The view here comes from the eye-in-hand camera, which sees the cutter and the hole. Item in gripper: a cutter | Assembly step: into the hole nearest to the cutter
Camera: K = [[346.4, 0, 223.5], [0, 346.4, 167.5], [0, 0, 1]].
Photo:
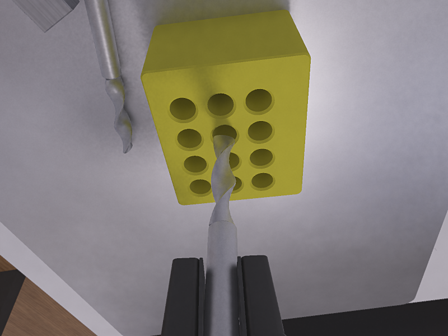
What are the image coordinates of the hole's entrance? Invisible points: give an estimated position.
[224, 136]

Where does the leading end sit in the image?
[224, 139]

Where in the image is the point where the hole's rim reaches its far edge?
[225, 145]

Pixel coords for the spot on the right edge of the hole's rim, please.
[236, 135]

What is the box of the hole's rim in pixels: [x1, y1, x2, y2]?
[212, 126, 236, 145]

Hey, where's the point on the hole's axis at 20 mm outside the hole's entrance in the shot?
[226, 162]

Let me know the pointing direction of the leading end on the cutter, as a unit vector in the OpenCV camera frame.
[0.01, -0.69, 0.73]

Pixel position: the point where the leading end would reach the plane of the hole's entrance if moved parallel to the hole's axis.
[224, 137]

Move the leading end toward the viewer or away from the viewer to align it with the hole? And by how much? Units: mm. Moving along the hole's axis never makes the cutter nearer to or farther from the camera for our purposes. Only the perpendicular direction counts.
toward, 0.4 mm

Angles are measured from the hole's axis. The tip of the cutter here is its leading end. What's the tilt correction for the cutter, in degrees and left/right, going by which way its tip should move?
3° left

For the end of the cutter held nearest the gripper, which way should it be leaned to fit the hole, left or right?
right
